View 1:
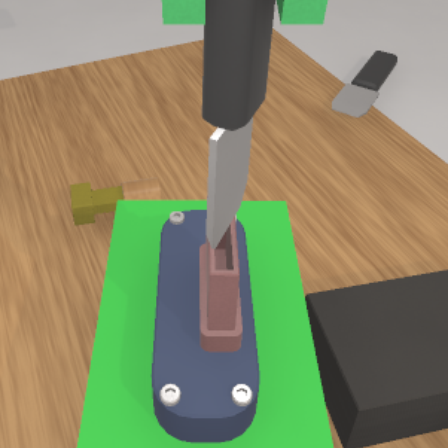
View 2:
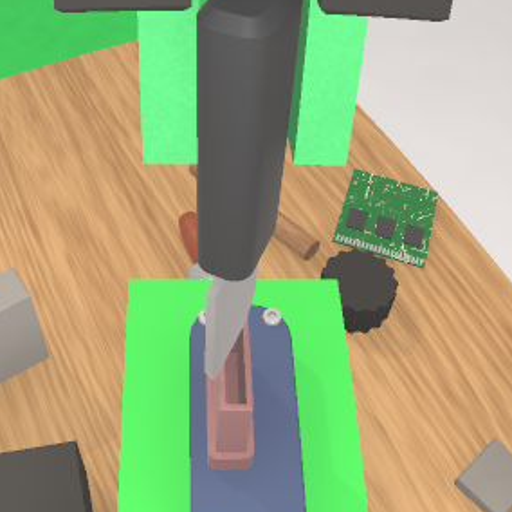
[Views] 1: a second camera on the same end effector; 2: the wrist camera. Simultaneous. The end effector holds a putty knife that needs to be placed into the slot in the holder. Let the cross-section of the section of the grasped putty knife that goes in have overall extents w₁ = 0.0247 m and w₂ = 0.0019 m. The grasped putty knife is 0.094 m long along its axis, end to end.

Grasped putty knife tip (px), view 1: (226, 226)
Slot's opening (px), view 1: (222, 230)
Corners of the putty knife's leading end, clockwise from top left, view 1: (237, 205), (240, 206), (214, 249), (211, 248)
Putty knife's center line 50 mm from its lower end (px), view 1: (236, 67)
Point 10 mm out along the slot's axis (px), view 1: (223, 204)
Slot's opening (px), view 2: (234, 352)
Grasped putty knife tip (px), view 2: (229, 348)
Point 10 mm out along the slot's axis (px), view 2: (236, 329)
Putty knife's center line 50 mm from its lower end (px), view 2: (239, 204)
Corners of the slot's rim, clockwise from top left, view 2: (222, 304), (241, 304), (246, 404), (225, 404)
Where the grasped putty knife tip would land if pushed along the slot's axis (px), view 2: (229, 352)
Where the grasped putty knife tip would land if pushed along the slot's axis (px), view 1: (226, 231)

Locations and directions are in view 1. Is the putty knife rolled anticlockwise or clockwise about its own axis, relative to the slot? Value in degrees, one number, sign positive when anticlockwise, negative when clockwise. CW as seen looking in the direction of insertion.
-25

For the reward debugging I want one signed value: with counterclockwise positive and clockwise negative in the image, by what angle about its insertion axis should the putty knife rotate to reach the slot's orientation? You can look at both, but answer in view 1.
25°

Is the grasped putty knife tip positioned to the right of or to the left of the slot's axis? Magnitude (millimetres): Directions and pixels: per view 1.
Right, 1 mm

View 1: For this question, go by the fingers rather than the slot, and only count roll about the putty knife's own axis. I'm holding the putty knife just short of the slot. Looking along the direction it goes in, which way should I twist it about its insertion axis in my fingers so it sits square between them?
Counterclockwise

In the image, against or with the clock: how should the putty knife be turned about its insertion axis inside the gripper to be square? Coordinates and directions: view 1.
against the clock

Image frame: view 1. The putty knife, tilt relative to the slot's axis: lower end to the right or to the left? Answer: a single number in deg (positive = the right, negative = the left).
0

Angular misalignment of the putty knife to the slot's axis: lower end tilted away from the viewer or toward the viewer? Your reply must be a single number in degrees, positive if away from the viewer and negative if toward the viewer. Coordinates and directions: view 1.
-1
